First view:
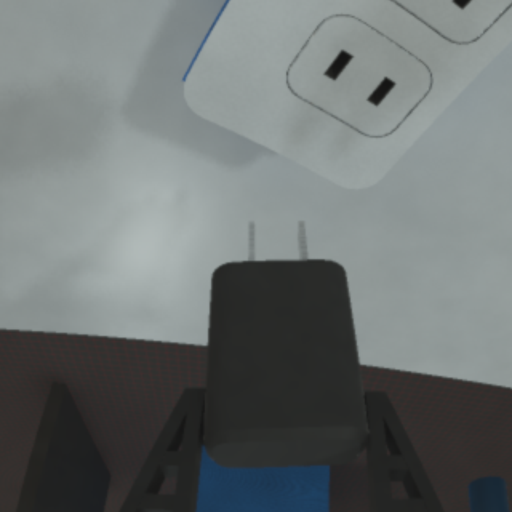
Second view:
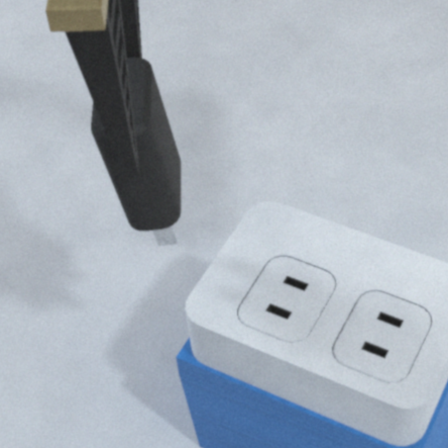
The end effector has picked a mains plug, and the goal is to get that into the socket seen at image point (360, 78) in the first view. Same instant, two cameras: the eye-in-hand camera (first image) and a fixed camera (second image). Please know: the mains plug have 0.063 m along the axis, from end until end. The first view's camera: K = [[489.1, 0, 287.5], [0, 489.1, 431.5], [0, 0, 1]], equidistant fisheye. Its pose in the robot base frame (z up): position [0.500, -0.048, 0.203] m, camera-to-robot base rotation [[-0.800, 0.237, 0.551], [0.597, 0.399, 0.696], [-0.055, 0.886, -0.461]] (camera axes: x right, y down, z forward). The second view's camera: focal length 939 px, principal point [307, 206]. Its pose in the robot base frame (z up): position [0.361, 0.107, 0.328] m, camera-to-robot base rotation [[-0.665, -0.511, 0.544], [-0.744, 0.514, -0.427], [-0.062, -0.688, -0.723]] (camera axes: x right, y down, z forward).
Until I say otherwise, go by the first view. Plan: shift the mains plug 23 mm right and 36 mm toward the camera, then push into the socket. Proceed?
Not yet. Tilt the mains plug's rear end 3.0° left and 6.3° toward the camera, pivoting on its tip. Twist it 29.9° clockwise, as seen from its rear end. Then make that move, and guide it straight in.
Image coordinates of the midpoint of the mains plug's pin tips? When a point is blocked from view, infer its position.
[276, 228]
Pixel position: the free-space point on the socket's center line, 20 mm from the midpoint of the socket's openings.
[369, 105]
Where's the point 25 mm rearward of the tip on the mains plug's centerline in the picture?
[279, 300]
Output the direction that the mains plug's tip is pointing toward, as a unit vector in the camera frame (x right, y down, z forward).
[-0.04, -0.91, 0.42]
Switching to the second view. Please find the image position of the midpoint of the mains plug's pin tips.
[168, 228]
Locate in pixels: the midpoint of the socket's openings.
[287, 297]
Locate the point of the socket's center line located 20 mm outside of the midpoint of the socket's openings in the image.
[286, 259]
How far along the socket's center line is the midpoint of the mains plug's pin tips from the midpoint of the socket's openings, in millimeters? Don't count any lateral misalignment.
16 mm
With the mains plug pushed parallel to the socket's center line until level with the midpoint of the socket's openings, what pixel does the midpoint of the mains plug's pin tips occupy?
[173, 257]
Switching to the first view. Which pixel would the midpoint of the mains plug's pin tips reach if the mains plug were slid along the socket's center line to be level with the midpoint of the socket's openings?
[278, 198]
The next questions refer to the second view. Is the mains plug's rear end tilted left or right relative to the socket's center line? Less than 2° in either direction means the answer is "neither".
Left
